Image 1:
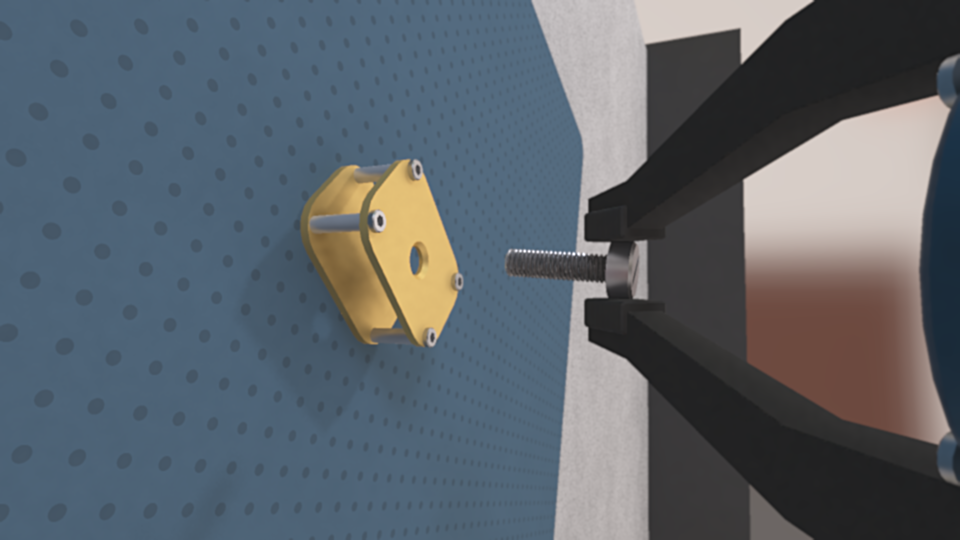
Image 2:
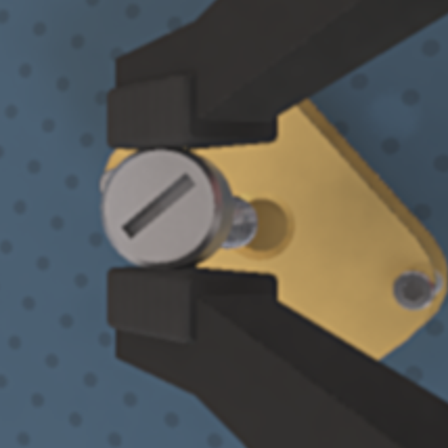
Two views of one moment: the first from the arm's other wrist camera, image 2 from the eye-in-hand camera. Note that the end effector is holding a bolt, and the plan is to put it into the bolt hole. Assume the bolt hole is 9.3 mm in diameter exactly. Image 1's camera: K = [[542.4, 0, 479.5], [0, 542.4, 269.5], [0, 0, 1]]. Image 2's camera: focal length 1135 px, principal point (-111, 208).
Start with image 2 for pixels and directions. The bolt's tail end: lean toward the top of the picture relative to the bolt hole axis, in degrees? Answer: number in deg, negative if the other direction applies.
5

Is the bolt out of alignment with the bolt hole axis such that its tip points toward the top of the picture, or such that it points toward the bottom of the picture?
down

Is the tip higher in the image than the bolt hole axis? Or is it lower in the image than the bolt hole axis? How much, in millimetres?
1.3 mm higher

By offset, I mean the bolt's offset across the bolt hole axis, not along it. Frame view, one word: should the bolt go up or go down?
down

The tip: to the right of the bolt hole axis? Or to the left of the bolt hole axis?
right
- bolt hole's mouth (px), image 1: (419, 260)
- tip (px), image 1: (509, 262)
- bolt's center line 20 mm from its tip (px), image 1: (579, 267)
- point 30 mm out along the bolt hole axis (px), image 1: (509, 258)
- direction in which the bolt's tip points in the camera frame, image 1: [-0.92, -0.07, 0.40]
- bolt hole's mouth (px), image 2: (258, 225)
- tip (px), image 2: (231, 222)
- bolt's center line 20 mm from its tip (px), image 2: (192, 213)
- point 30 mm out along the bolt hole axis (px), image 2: (210, 230)
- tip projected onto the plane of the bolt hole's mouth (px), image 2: (278, 218)
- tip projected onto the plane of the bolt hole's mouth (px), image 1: (414, 264)
